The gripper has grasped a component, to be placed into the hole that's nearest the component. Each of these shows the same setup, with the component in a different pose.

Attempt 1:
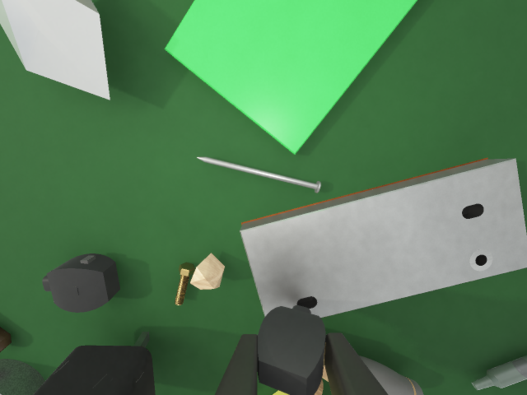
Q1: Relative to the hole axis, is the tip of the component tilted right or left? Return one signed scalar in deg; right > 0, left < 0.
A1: 21
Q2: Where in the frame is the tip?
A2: (301, 310)

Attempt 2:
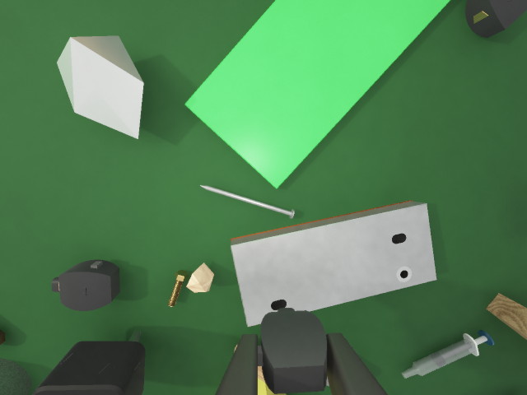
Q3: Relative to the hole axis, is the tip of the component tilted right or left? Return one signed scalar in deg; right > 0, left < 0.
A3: 5
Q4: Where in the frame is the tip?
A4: (286, 312)

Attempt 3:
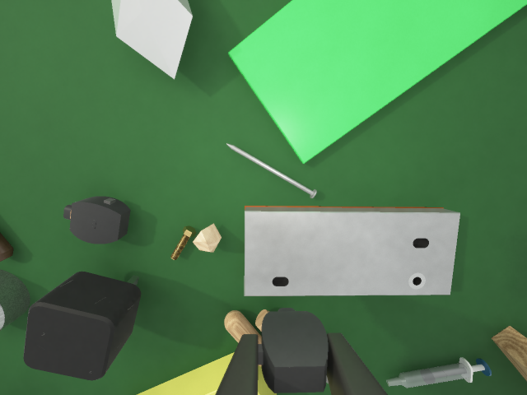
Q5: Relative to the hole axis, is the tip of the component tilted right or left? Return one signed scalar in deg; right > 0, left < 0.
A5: 0
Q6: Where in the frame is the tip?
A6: (286, 312)

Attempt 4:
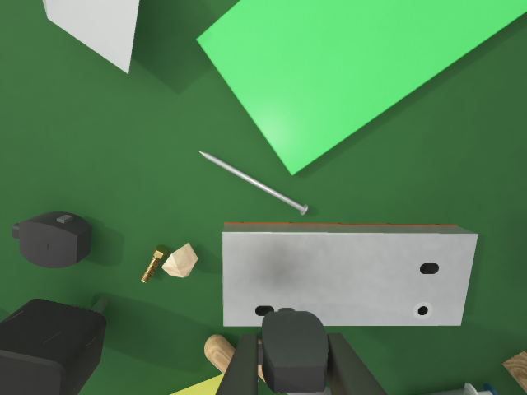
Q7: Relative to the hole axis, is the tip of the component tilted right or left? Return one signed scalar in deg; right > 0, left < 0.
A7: -1
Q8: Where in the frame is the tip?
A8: (286, 312)

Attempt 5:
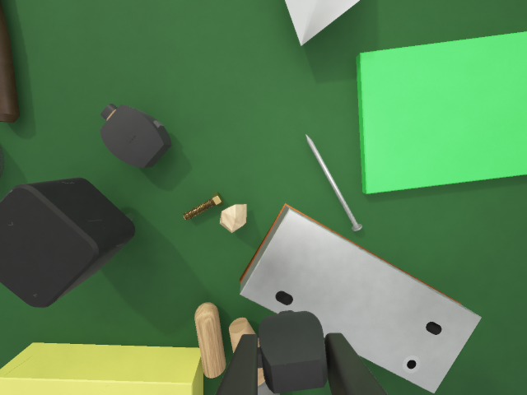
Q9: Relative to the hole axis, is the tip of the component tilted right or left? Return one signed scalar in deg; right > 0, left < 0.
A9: 2
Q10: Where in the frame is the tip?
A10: (286, 315)

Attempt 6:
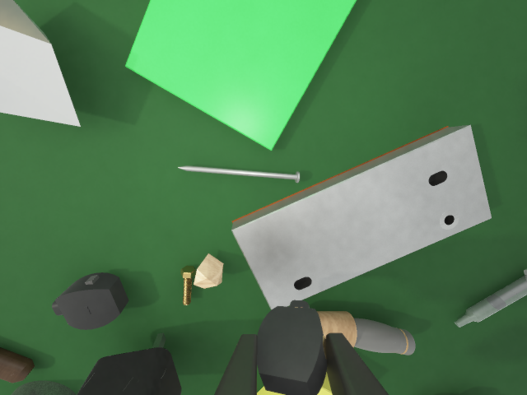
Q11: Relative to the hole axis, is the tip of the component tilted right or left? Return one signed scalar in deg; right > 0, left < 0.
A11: 23
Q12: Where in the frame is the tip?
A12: (299, 304)

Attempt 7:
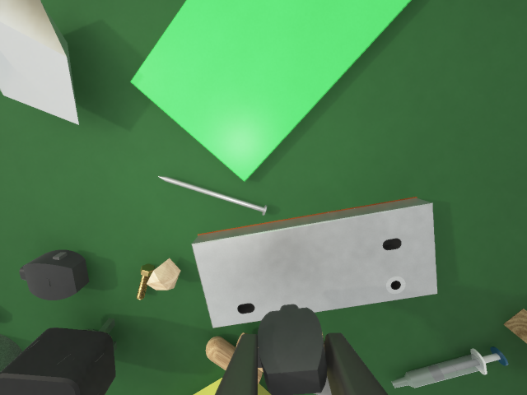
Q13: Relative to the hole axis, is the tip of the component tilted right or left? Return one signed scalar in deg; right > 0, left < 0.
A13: 3
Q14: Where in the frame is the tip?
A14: (289, 308)

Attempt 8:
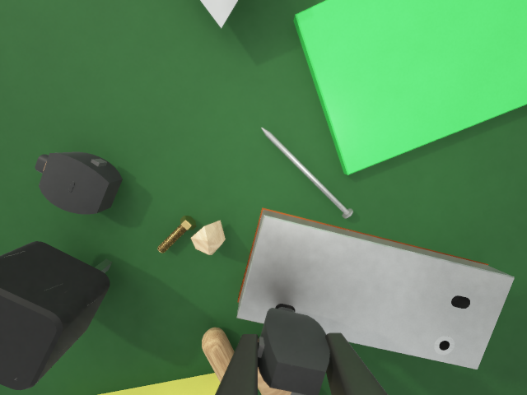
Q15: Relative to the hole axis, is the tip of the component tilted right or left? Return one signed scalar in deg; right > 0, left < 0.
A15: 0
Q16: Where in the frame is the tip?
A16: (285, 312)
